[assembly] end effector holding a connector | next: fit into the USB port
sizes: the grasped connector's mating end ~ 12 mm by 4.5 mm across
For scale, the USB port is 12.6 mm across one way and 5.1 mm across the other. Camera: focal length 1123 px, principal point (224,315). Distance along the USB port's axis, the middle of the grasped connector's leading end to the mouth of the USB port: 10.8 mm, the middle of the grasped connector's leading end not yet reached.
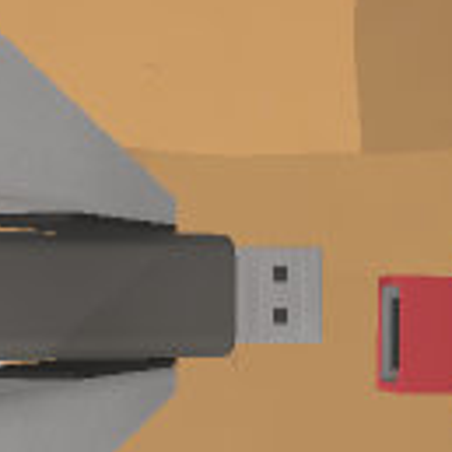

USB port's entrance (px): (390,333)
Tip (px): (317,295)
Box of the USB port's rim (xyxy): [380, 285, 400, 383]
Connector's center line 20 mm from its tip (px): (162,295)
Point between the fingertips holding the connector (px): (132,295)
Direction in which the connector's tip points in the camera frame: [0.97, -0.01, 0.25]
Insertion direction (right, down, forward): [0.95, 0.02, 0.31]
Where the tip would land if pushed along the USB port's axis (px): (394,296)
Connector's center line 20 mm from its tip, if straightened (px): (165,291)
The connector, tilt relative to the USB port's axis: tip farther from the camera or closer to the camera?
Closer
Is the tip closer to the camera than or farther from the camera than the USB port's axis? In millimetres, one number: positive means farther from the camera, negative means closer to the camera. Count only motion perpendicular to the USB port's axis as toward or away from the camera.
-1
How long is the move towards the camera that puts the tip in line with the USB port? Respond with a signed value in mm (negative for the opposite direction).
-1
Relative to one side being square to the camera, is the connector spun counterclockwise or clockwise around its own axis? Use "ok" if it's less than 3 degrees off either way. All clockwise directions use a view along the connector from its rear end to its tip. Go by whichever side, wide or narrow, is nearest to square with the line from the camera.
ok
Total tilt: 4 degrees
